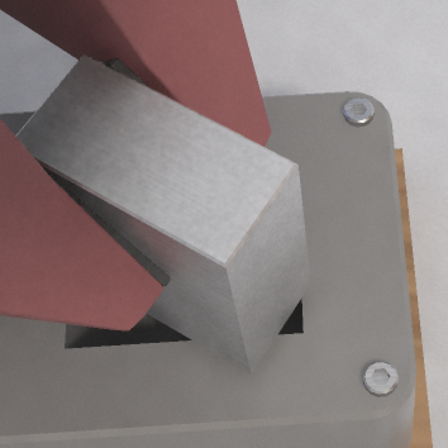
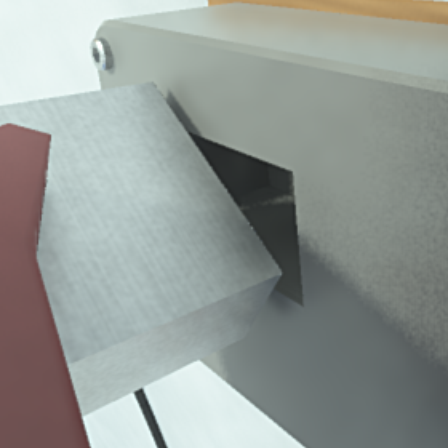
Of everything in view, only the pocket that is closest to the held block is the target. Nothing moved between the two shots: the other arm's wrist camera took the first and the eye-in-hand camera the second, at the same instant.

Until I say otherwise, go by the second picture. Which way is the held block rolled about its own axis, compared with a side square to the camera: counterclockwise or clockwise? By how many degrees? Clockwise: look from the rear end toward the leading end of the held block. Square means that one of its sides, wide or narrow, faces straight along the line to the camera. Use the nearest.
Counterclockwise, 31°
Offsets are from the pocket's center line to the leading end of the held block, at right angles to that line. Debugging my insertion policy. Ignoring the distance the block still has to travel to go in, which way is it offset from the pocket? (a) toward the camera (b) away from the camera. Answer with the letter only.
b
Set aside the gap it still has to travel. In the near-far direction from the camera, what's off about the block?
It's too far from the camera.
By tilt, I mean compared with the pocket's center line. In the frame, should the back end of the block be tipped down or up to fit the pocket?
down
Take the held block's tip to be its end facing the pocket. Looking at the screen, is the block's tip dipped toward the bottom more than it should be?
Yes
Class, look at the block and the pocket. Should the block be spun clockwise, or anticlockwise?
anticlockwise
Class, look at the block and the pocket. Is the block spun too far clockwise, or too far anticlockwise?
clockwise
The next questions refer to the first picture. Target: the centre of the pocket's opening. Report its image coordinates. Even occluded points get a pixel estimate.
[184, 285]
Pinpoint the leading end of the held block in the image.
[188, 276]
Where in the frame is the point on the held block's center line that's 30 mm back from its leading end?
[160, 185]
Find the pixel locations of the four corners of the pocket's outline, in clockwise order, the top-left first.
[71, 239], [298, 224], [303, 333], [64, 348]
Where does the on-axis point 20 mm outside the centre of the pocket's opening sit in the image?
[167, 222]
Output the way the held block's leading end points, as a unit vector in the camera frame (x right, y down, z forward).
[0.02, 0.53, 0.85]
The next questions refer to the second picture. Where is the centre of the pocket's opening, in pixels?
[217, 202]
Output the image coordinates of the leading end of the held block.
[200, 208]
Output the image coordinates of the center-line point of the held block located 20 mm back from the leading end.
[54, 253]
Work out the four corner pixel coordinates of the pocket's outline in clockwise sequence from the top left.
[146, 115], [292, 171], [303, 307], [164, 223]
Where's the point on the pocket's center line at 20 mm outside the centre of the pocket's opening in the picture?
[76, 253]
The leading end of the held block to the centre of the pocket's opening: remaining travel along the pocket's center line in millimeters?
2 mm
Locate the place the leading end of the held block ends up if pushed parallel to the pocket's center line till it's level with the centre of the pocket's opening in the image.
[214, 202]
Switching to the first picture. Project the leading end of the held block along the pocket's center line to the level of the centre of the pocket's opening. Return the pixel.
[189, 282]
